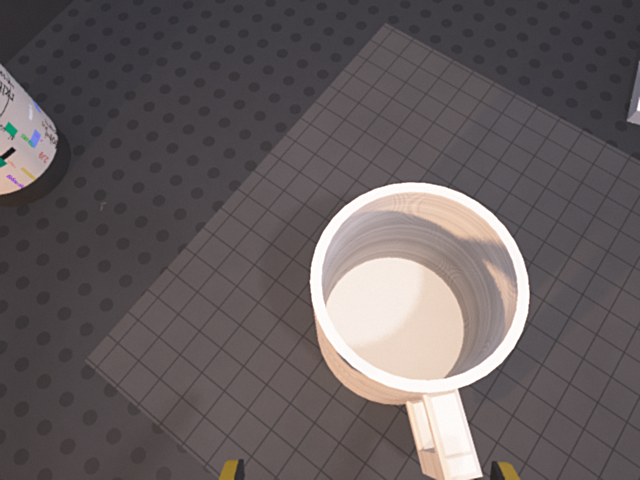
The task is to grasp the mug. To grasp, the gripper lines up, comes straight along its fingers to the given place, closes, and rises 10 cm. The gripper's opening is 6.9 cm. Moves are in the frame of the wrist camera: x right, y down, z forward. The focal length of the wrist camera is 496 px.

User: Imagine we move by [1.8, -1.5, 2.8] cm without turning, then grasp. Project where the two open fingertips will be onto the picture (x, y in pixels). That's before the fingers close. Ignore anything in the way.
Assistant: [311, 385] and [516, 386]

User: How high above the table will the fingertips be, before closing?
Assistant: 6.9 cm

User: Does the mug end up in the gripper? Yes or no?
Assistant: No

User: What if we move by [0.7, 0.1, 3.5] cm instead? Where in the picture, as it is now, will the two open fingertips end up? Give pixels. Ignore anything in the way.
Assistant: [280, 425] and [476, 426]

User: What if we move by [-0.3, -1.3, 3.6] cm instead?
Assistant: [251, 384] and [447, 385]

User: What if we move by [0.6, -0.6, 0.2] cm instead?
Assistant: [266, 444] and [509, 446]
